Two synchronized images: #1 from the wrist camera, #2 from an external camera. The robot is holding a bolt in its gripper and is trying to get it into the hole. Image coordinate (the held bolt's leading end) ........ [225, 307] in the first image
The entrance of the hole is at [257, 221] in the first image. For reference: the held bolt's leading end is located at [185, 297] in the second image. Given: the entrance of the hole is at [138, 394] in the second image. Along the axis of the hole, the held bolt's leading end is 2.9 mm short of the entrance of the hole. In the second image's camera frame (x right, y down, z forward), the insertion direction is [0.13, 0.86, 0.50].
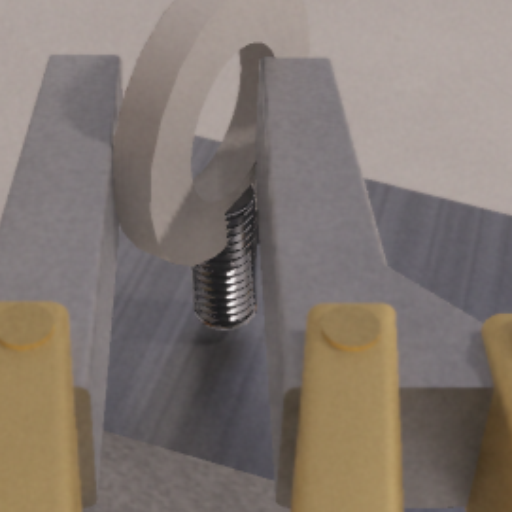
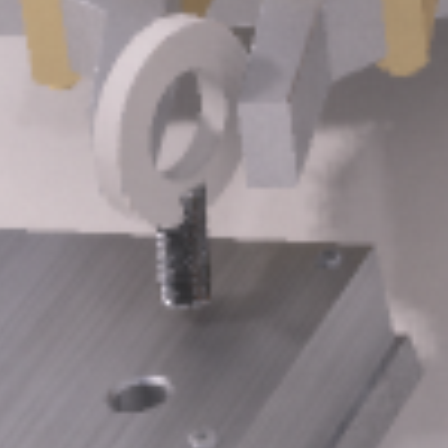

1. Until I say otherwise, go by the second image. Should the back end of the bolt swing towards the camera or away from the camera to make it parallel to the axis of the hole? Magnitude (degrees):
Towards, 3°
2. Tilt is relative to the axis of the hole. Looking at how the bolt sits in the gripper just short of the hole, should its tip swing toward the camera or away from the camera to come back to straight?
Its tip should swing 3° away from the camera.
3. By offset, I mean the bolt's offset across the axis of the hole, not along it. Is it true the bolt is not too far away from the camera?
No
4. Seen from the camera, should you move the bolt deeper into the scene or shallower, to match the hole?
Shallower
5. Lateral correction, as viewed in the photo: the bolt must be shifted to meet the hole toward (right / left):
Left
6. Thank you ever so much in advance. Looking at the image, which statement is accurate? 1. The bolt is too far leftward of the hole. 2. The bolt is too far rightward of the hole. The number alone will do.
2
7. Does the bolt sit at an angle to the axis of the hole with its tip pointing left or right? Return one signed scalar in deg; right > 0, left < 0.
-9
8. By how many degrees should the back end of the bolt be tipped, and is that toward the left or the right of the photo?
9°, toward the left.
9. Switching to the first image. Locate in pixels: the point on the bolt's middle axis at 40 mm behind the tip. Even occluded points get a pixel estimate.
[213, 33]
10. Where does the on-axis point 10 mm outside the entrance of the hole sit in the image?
[266, 162]
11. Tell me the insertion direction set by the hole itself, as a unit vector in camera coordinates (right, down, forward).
[-0.11, 0.81, 0.58]
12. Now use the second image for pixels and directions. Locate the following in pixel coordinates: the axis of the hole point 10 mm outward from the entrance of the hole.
[124, 337]
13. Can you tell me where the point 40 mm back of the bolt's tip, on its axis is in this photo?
[172, 57]
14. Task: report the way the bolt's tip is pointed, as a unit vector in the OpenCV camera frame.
[-0.01, 0.91, 0.42]
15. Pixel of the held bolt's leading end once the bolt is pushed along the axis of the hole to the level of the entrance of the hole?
[189, 313]
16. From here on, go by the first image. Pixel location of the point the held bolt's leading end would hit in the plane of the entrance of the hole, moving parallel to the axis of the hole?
[222, 325]
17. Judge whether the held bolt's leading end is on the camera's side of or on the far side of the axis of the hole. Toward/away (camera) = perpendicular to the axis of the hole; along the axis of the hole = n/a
Camera's side
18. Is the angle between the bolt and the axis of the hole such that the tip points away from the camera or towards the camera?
Away
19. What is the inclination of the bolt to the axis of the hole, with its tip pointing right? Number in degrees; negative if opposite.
+7
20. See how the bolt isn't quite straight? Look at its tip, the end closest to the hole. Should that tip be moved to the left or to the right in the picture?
Left
